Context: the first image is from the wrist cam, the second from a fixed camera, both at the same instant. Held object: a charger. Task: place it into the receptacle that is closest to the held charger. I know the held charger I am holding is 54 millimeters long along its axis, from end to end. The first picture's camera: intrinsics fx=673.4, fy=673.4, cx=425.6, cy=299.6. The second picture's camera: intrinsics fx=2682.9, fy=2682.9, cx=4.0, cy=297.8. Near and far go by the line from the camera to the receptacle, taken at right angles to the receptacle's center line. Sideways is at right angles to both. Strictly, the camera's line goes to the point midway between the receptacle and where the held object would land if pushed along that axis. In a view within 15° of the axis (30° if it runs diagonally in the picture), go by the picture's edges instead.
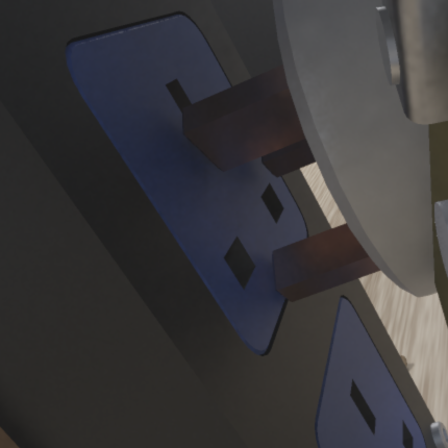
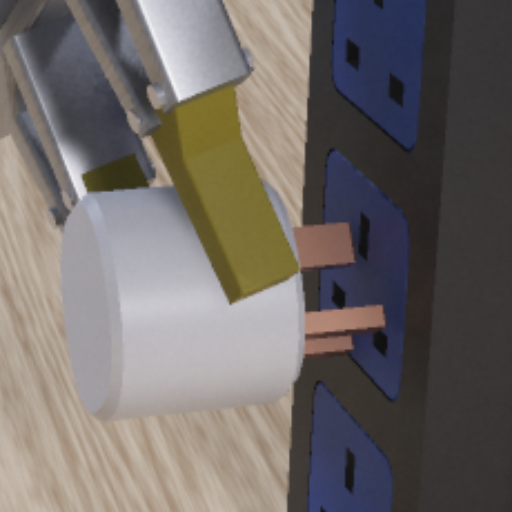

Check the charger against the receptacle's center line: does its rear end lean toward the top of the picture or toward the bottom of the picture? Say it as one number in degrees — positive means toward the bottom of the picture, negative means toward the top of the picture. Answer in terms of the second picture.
0

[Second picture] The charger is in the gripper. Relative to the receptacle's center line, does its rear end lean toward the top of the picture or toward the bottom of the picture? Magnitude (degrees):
0°

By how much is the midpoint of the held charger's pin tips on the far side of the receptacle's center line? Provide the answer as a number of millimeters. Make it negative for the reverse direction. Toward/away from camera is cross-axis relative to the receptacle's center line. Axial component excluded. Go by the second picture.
+0.6

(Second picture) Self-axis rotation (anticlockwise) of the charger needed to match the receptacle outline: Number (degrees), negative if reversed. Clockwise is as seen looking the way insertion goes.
-35

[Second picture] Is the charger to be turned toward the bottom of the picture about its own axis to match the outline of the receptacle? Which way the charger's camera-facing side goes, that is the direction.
Yes

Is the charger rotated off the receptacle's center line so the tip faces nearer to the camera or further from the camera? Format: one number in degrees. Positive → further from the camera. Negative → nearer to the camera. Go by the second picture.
-3

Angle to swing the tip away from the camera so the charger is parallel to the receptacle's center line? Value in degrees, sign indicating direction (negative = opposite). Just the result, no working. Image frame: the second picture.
+3
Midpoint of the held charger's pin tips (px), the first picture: (234, 176)
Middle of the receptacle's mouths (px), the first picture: (221, 167)
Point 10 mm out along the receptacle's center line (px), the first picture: (289, 136)
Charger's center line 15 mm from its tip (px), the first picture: (337, 135)
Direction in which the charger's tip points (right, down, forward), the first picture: [-0.93, 0.32, 0.20]
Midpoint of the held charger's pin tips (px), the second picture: (357, 282)
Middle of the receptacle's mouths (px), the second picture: (361, 272)
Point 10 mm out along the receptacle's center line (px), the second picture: (312, 277)
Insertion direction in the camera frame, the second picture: [0.97, -0.09, 0.23]
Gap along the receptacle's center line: 0.9 mm
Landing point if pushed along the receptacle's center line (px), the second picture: (361, 281)
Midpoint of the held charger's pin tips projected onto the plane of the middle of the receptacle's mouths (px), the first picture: (229, 179)

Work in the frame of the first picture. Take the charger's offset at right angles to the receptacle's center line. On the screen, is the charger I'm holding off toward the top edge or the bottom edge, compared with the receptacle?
bottom

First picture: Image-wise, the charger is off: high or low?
Low
